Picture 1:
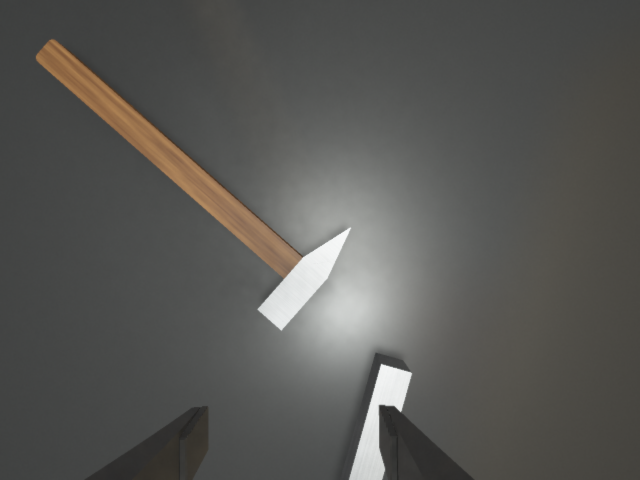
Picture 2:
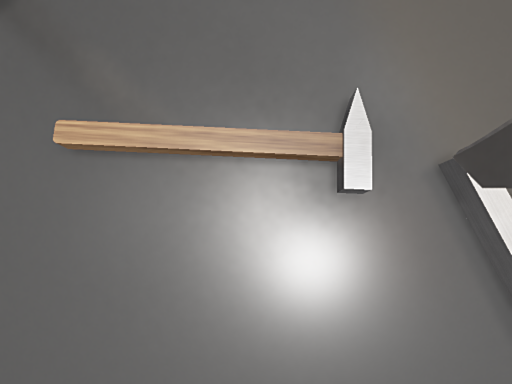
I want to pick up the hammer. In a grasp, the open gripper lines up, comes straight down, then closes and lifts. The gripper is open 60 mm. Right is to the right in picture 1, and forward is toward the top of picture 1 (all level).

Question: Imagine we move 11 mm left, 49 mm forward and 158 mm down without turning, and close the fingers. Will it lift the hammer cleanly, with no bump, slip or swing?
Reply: No.

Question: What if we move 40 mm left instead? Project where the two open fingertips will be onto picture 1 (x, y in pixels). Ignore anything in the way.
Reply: (94, 427) and (264, 425)

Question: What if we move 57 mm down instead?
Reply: (242, 371) and (361, 370)
